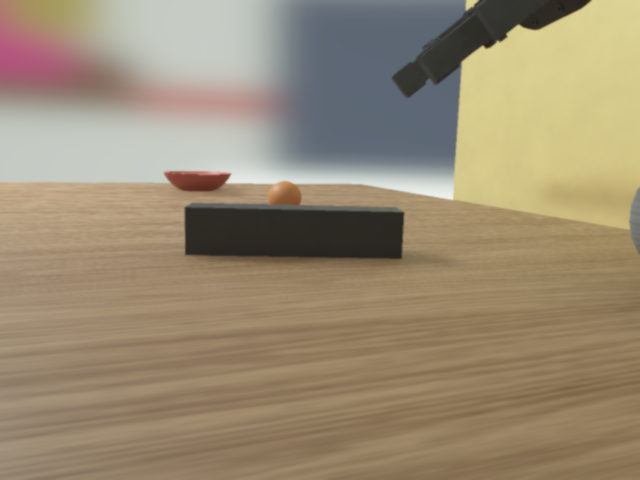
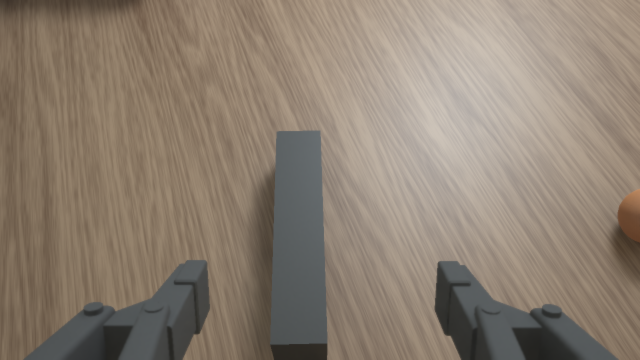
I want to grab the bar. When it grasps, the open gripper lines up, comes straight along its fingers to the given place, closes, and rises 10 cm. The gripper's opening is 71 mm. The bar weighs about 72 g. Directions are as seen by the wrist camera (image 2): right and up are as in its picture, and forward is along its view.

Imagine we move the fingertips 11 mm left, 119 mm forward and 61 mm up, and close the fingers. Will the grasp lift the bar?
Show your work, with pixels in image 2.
Open fingertips: (235, 128) and (366, 128)
Their height above the table: 37 mm
Way in: clear.
Between the pads: nothing. They close 6 mm to the side of it.
Answer: No.

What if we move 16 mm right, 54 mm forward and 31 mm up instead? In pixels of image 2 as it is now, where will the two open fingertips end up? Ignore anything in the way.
(276, 183) and (446, 184)

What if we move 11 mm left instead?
(172, 285) and (399, 286)

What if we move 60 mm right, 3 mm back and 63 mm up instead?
(401, 82) and (632, 82)

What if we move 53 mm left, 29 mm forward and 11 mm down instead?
(81, 300) and (273, 301)

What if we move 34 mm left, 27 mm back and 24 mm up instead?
(57, 215) and (328, 216)
